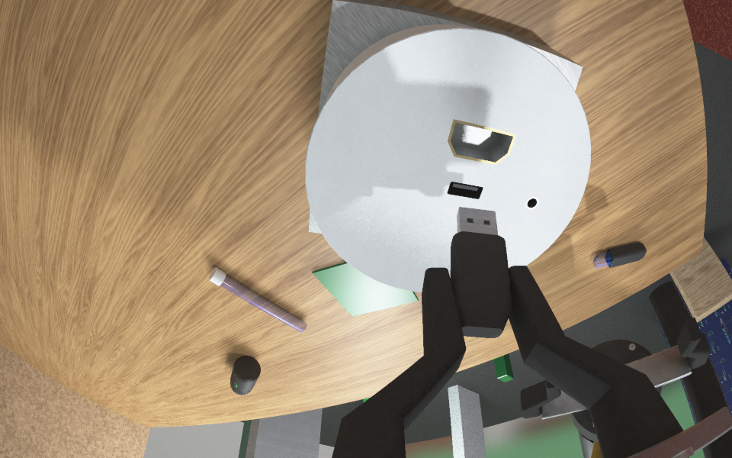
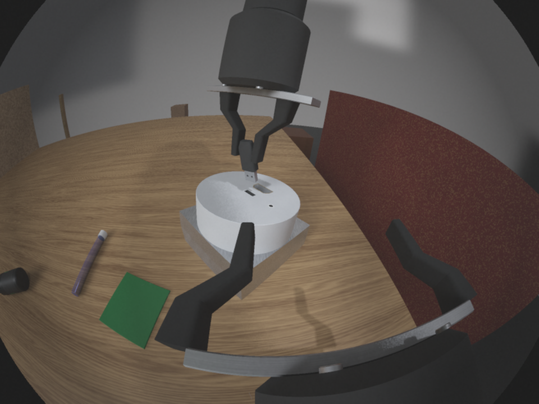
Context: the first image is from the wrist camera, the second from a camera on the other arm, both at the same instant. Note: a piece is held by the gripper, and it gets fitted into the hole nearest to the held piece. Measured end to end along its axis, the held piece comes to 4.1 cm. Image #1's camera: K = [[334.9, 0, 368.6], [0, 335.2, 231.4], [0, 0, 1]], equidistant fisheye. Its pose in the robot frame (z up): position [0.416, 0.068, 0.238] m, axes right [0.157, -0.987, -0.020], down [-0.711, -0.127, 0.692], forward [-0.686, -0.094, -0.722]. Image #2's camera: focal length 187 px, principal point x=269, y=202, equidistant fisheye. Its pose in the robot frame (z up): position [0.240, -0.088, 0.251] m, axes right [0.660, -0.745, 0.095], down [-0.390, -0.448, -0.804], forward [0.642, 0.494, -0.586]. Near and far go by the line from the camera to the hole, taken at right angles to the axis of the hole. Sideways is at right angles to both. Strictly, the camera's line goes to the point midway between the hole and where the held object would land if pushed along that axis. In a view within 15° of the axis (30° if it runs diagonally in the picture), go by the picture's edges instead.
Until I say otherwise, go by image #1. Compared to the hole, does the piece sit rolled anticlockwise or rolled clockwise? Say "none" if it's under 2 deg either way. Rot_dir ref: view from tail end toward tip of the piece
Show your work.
Across its tip, its midline runs from x=457, y=211 to x=493, y=215
Matched to the hole, that would run from x=458, y=209 to x=492, y=217
So it's rolled about 9° anticlockwise
So: Anticlockwise

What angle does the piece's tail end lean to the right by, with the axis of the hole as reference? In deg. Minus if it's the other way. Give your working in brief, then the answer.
Tip at x=476, y=213
30 mm back along its center line: x=480, y=294
If it were straight, that would be at x=504, y=279
The difference has a component of 29.0 px to the left
At about 3.82 px/mm, that's 29.0 / 3.82 = 7.6 mm
Its tail end leans asin(7.6 / 30) = 15° that way, so its tip points to the right
So: -15

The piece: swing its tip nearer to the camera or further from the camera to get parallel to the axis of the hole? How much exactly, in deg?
Further, 6 deg

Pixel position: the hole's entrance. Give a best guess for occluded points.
x=465, y=190

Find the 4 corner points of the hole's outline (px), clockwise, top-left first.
x=450, y=181, x=483, y=187, x=479, y=199, x=446, y=194

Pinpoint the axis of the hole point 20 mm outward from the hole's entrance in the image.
x=480, y=223

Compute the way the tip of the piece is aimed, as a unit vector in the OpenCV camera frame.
[0.16, -0.75, 0.64]

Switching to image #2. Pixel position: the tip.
x=251, y=180

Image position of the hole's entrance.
x=249, y=193

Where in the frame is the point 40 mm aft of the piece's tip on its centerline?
x=246, y=141

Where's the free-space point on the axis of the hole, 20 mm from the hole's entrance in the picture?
x=252, y=175

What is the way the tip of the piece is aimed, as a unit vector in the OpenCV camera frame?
[0.08, 0.80, 0.59]

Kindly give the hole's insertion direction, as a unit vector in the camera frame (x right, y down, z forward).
[-0.18, 0.85, 0.50]

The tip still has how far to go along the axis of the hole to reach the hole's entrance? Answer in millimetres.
14.6 mm

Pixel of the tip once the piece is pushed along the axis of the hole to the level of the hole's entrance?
x=249, y=193

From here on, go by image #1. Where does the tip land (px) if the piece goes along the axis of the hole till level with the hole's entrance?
x=465, y=190

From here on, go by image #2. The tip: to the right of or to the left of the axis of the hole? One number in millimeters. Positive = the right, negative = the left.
0.0
